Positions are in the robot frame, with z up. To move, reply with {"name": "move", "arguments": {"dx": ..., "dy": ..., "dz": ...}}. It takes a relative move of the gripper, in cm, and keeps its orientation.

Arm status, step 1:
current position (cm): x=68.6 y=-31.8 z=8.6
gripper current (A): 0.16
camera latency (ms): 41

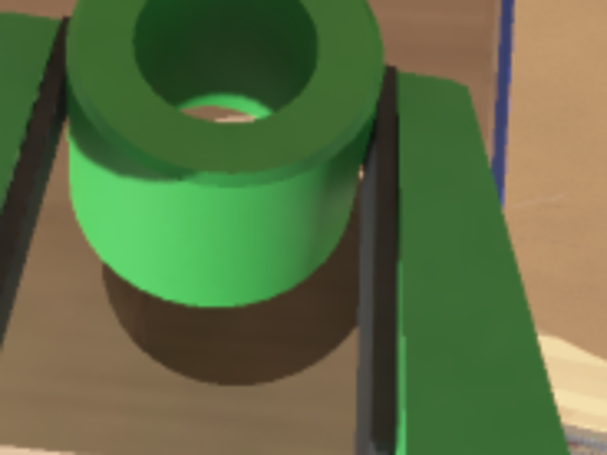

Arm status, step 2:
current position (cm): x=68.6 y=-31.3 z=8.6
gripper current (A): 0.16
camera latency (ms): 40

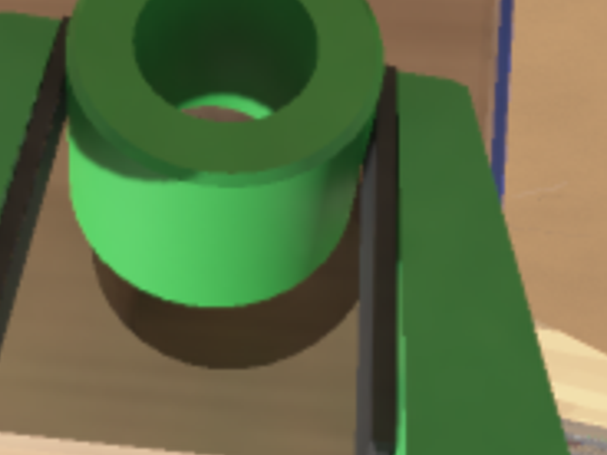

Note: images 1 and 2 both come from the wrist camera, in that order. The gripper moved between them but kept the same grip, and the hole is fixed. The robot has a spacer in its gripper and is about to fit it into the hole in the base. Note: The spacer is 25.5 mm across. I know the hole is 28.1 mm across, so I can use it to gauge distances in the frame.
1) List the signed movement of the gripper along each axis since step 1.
x=0.0 y=0.5 z=0.0
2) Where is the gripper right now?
x=68.6 y=-31.3 z=8.6
